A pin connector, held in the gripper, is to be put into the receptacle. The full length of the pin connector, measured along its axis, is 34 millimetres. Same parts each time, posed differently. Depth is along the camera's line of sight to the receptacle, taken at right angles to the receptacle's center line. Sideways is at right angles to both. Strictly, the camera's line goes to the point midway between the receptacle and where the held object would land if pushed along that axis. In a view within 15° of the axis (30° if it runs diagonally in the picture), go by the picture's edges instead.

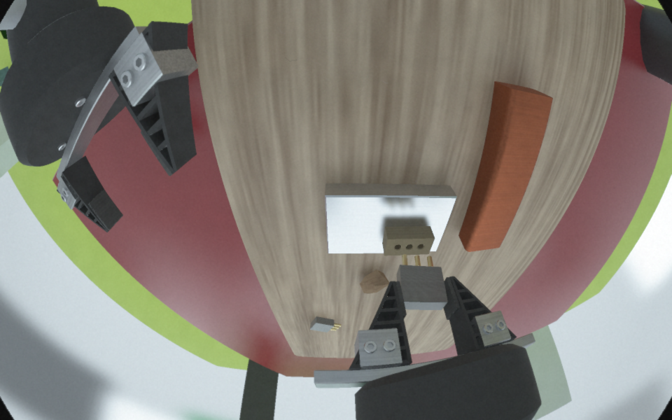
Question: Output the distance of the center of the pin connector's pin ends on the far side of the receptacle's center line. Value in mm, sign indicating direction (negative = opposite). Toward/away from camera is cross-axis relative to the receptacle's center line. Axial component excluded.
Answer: -4
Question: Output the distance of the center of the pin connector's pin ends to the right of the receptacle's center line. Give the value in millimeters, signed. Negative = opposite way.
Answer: 3
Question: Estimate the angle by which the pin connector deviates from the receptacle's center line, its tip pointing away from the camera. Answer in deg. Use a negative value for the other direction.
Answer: 3

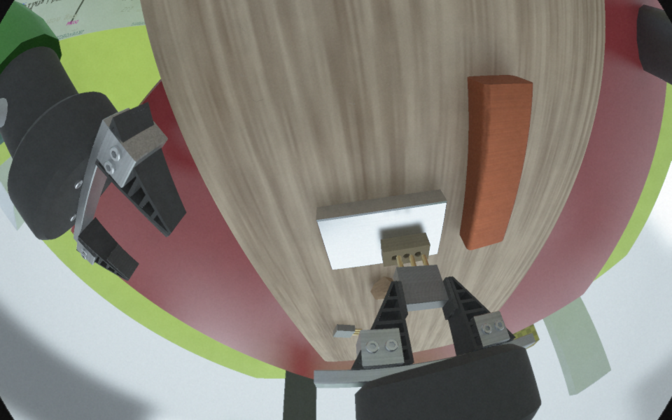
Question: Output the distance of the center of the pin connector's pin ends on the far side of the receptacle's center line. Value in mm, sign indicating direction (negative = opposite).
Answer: -11
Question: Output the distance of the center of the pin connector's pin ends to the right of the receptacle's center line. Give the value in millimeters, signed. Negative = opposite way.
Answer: 3
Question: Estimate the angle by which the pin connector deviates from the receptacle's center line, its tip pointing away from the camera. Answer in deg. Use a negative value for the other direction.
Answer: 0

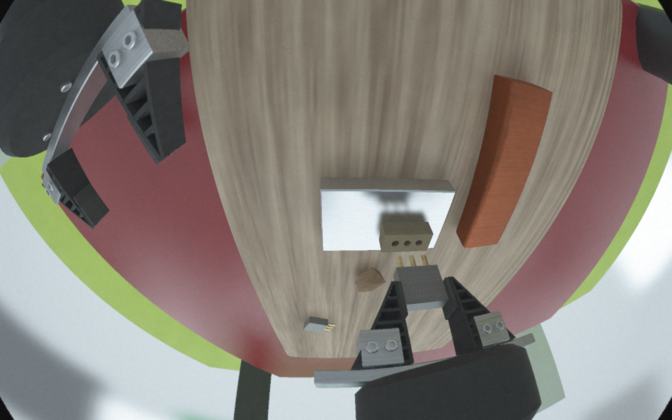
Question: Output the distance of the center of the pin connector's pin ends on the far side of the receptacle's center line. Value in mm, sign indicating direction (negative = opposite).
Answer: 0
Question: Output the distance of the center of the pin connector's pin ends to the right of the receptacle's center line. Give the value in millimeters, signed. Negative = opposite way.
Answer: 0
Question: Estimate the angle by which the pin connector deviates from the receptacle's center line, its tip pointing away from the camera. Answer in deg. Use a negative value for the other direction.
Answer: 0

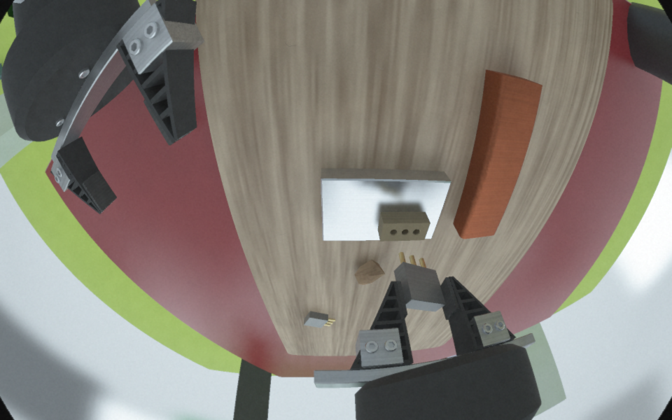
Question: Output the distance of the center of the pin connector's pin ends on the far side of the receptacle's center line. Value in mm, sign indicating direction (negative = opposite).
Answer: 2
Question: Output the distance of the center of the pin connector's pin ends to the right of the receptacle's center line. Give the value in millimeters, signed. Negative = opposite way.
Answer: -1
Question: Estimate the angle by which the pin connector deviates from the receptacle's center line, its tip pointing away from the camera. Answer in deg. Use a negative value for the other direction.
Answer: 0

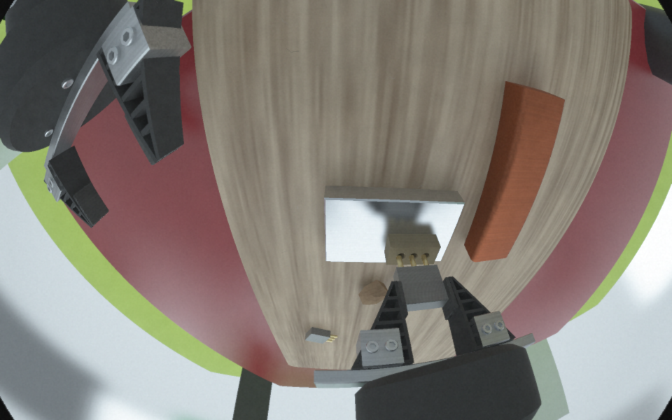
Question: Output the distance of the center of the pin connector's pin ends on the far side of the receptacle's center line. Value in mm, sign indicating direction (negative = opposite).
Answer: -1
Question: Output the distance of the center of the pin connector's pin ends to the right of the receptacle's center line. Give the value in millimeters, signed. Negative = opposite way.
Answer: -1
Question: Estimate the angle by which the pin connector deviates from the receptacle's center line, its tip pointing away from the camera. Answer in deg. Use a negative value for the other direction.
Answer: -3

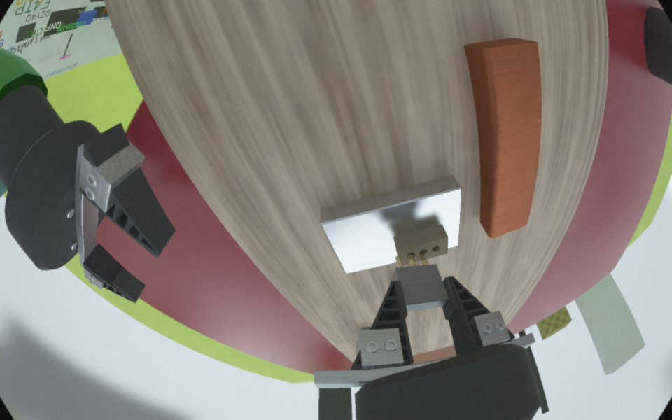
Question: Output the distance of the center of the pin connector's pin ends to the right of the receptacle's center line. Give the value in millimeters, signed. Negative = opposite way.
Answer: -8
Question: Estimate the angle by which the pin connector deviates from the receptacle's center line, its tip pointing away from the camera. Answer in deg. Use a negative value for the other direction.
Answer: -2

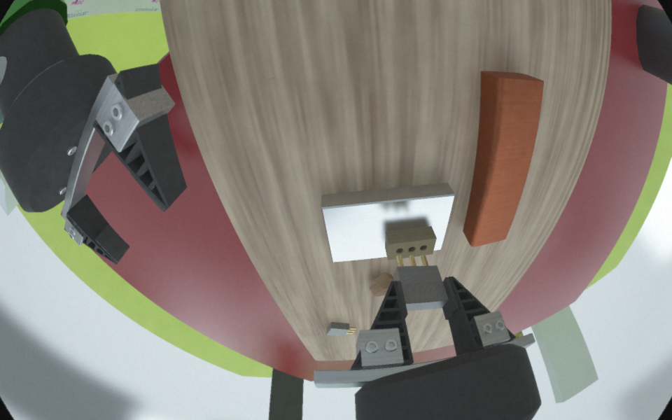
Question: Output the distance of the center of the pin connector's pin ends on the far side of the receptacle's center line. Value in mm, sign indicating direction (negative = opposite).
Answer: -6
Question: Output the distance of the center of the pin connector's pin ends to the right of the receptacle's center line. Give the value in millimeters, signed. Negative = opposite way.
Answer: -2
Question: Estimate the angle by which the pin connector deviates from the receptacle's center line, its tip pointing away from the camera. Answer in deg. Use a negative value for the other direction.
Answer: 0

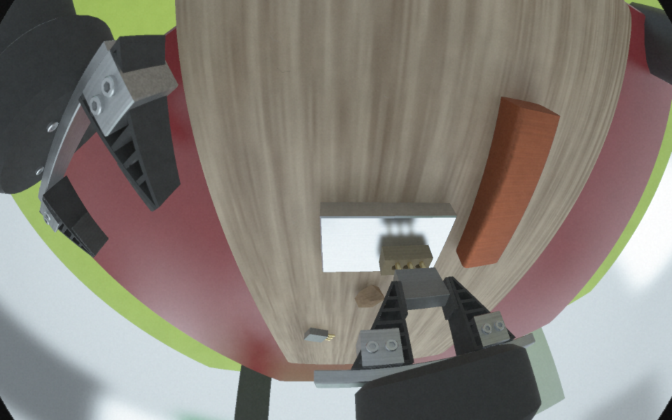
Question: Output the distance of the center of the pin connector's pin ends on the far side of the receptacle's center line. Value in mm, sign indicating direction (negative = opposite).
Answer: -5
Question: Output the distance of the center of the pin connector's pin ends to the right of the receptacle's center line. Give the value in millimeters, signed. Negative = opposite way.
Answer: 2
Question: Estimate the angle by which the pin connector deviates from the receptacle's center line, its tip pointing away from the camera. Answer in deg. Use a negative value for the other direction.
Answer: 14
